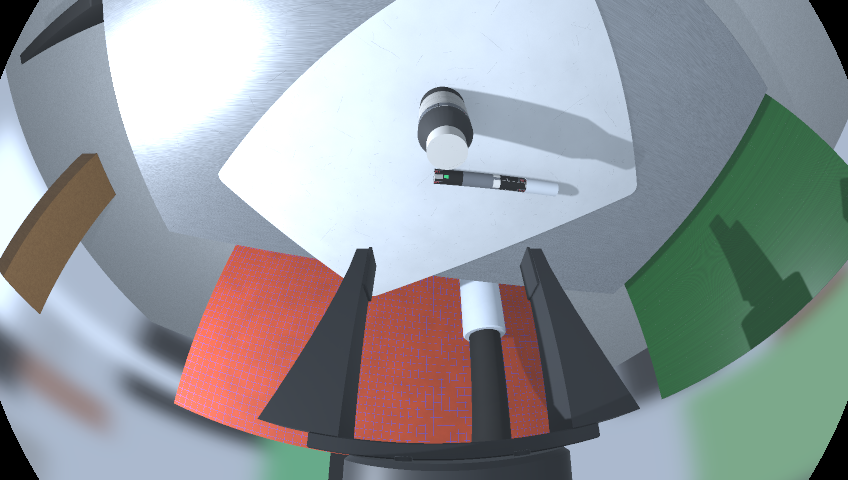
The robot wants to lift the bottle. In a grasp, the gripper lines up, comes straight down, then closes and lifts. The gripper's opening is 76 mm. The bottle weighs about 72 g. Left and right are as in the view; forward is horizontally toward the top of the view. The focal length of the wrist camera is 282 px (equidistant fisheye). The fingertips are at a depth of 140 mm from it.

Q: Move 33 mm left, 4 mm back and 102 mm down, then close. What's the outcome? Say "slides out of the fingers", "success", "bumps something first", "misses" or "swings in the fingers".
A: bumps something first

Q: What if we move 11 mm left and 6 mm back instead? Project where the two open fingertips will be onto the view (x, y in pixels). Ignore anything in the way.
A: (355, 263) and (500, 263)

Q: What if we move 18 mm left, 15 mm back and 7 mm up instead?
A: (345, 283) and (487, 284)

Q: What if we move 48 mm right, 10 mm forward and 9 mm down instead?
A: (470, 231) and (600, 232)

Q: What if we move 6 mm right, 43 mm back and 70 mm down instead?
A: (401, 222) and (497, 223)

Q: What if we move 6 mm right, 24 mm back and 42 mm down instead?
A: (396, 231) and (508, 231)

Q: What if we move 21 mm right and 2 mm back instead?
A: (416, 259) and (557, 258)

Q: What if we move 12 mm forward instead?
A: (371, 240) and (529, 240)

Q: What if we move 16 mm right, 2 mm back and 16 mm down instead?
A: (408, 237) and (541, 237)
